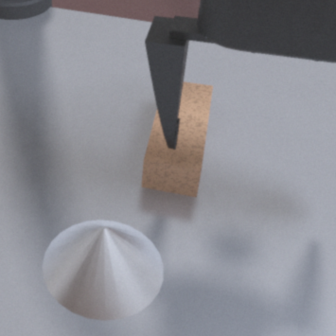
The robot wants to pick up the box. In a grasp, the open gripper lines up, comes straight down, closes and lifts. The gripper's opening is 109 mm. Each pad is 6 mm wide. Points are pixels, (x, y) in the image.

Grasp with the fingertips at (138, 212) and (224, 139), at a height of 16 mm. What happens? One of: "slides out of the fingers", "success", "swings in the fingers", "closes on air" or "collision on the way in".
slides out of the fingers
